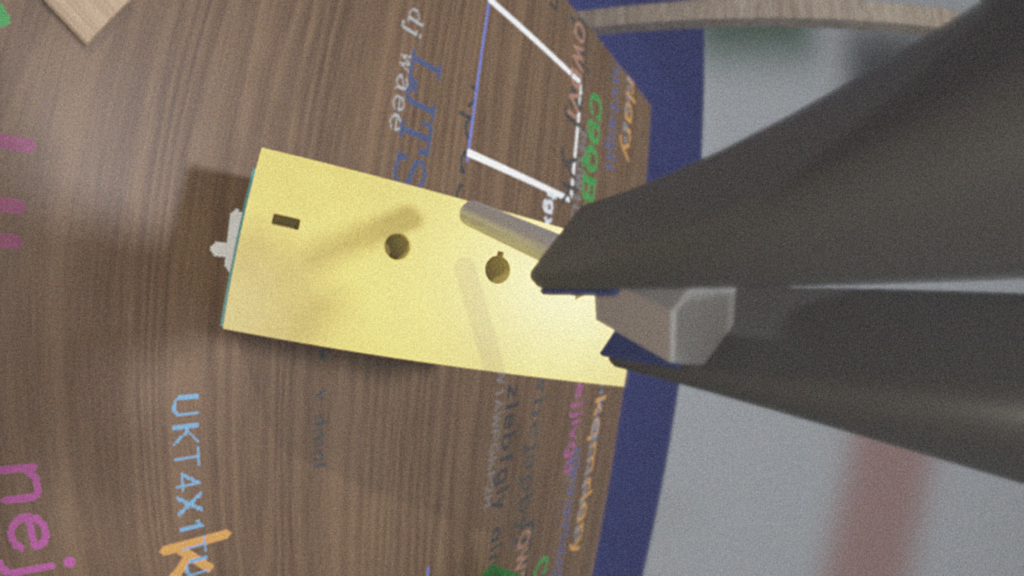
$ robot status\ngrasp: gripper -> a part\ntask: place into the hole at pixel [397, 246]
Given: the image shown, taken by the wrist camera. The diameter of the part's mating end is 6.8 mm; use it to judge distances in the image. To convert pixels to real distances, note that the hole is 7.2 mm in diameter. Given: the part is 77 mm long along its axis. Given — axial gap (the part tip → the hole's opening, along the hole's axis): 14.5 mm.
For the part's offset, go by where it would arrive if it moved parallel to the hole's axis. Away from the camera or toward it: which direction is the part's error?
Away from the camera.

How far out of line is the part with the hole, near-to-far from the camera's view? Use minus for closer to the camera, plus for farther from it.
+17 mm

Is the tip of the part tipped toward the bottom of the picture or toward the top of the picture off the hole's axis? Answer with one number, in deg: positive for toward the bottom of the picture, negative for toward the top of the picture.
-18

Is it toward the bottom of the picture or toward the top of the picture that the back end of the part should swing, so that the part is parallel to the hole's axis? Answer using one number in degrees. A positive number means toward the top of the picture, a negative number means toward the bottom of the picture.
18
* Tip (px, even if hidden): (470, 213)
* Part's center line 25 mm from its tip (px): (520, 235)
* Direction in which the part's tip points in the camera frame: [-0.51, -0.31, 0.80]
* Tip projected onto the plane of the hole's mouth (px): (449, 219)
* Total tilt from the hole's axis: 18°
